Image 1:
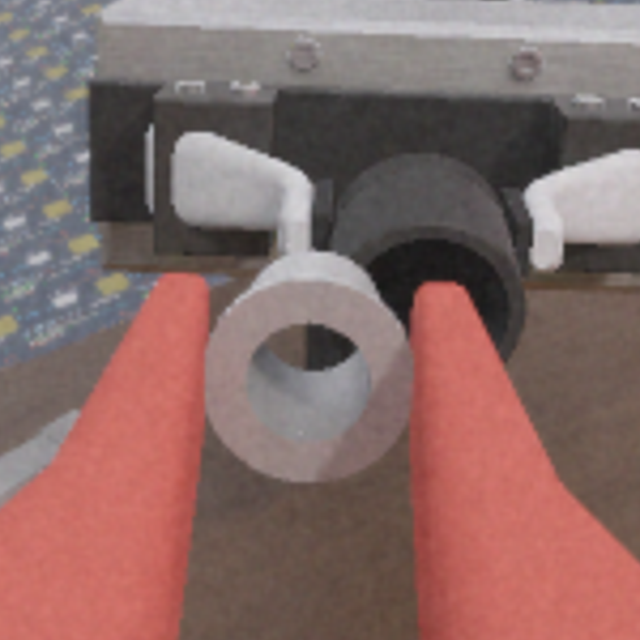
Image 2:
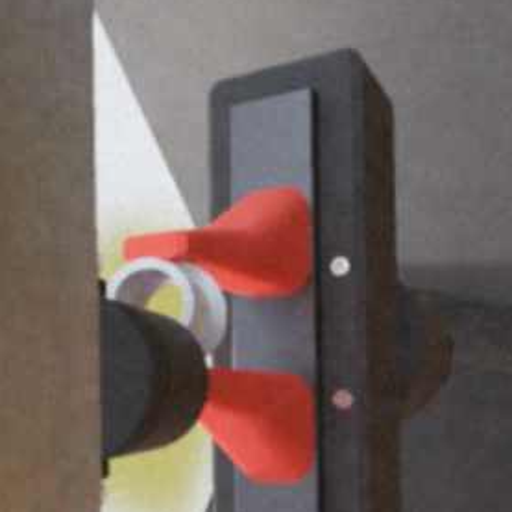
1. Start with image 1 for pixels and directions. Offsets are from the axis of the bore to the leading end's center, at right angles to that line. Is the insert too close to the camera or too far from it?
Too close

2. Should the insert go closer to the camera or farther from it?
Farther

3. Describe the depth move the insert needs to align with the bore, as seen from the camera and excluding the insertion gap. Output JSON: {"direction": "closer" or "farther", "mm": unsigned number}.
{"direction": "farther", "mm": 2.2}

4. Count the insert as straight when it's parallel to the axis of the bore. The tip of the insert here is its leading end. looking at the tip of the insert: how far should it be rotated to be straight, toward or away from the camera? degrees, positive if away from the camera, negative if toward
-8°

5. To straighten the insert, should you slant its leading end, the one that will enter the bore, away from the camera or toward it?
toward

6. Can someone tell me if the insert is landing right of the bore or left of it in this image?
It's landing left of it.
